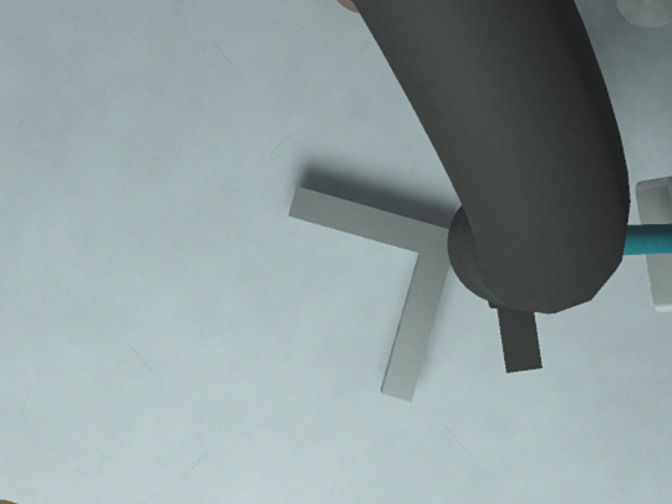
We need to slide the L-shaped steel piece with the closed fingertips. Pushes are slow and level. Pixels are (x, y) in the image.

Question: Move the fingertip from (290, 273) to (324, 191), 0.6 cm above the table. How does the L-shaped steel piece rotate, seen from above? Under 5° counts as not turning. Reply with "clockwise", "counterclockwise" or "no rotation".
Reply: clockwise
